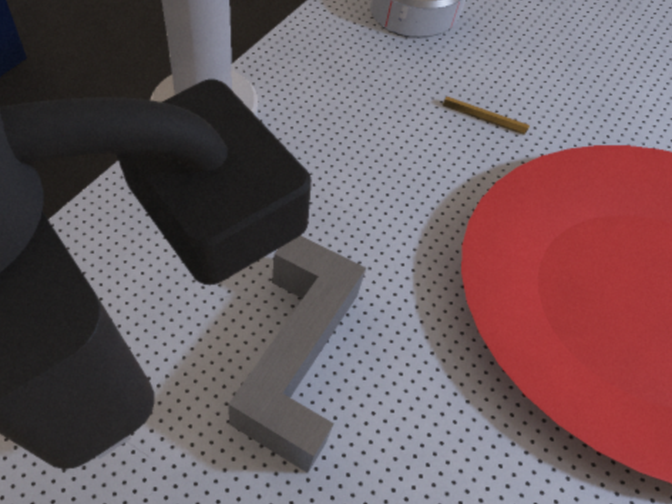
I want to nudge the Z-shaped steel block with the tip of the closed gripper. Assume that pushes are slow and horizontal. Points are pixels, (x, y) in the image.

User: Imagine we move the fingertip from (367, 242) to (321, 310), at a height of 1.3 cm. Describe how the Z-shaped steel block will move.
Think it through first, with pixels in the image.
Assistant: In the image, it goes mostly down.
The center of mass is at (299, 344).
The push's line passes through the center of mass.
Pushing down, through the center of mass, slides it with almost no turn.
Answer: It slides along with almost no turn.
